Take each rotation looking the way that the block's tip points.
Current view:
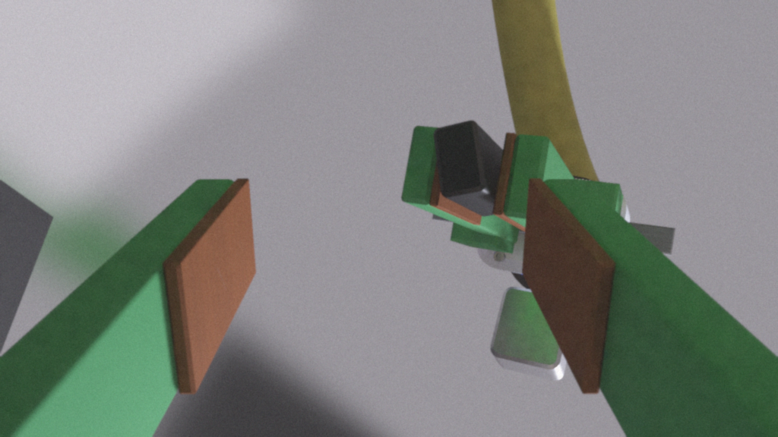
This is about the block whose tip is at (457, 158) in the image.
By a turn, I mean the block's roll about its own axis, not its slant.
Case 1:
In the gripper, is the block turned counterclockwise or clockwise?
clockwise
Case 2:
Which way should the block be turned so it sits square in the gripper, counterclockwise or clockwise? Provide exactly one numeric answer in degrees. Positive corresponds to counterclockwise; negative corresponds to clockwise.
18
